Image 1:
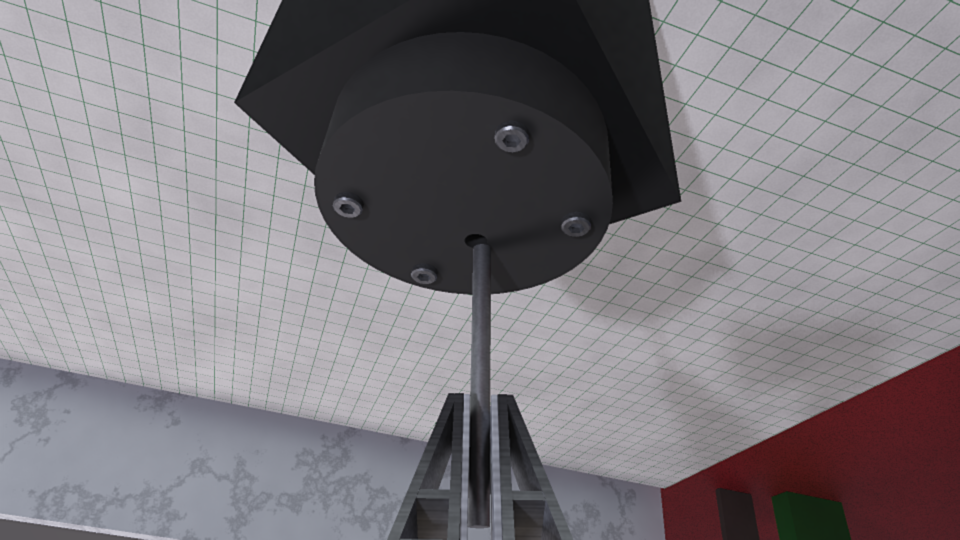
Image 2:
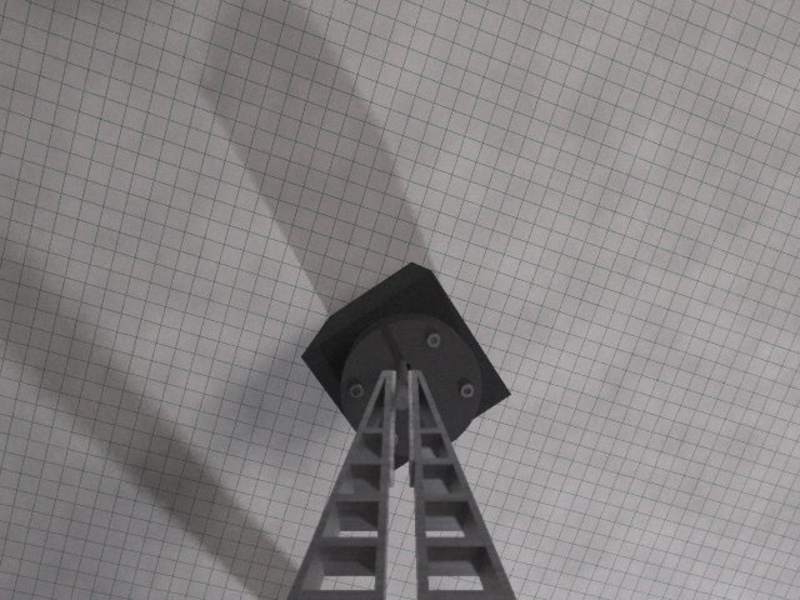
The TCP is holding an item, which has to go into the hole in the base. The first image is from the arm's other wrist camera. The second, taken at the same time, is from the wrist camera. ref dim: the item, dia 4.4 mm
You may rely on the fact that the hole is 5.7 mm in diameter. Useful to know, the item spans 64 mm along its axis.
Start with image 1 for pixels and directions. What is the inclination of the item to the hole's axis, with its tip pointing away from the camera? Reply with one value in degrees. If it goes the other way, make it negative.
-8
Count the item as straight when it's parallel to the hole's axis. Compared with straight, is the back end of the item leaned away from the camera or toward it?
Away from the camera
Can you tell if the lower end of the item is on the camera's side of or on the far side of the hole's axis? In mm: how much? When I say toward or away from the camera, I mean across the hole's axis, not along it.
far side, 2 mm
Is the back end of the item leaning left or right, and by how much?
Right, 4°
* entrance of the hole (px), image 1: (476, 241)
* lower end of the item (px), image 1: (482, 248)
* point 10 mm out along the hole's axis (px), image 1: (472, 274)
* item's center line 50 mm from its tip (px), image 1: (479, 455)
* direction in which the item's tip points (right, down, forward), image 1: [0.01, -0.88, 0.48]
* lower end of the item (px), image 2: (401, 364)
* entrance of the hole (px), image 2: (404, 368)
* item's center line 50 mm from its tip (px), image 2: (401, 391)
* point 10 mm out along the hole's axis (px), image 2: (406, 375)
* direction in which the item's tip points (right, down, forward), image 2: [0.00, 0.00, 1.00]
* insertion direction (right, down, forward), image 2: [-0.06, -0.13, 0.99]
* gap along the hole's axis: 0 mm
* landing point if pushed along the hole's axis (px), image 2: (401, 364)
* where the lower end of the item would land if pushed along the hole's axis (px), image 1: (482, 247)
